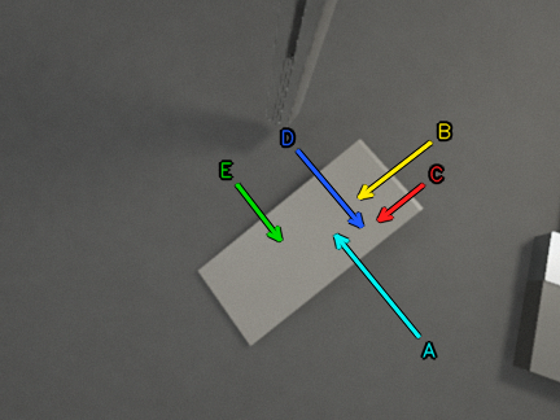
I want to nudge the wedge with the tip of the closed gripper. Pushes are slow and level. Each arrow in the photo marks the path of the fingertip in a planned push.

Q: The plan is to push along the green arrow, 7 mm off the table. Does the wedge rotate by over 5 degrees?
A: Yes
